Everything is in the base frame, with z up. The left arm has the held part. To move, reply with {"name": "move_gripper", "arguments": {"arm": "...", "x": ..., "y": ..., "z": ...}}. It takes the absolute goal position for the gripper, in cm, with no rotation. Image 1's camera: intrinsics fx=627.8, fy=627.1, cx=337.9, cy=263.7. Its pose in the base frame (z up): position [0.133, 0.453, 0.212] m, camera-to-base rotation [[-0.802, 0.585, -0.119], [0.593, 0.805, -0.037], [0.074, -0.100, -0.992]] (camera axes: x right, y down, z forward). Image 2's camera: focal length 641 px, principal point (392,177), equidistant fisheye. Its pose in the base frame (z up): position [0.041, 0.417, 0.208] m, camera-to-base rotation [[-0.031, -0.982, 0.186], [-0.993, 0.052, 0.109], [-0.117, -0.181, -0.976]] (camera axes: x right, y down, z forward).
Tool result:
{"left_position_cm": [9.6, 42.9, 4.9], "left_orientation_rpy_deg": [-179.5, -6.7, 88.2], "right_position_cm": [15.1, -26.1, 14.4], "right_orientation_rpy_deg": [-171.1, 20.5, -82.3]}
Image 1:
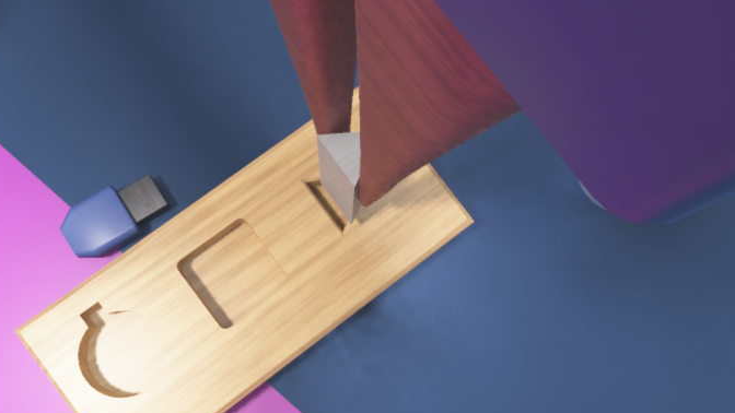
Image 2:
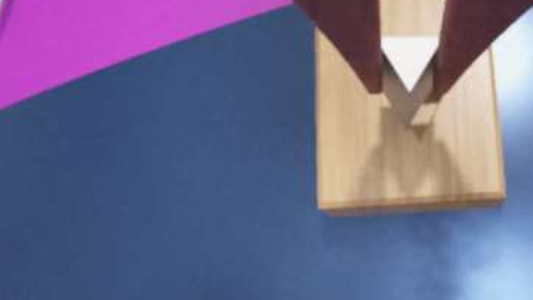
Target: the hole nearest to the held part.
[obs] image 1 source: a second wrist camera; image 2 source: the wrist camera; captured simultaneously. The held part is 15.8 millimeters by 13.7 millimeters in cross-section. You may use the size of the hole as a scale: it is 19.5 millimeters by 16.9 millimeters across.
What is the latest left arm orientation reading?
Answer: [-179.5, -6.7, 88.2]
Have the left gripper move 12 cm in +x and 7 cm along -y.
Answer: {"name": "move_gripper", "arguments": {"arm": "left", "x": 21.6, "y": 35.9, "z": 4.9}}
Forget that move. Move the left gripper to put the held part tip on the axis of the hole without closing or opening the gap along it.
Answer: {"name": "move_gripper", "arguments": {"arm": "left", "x": 9.7, "y": 42.6, "z": 4.9}}
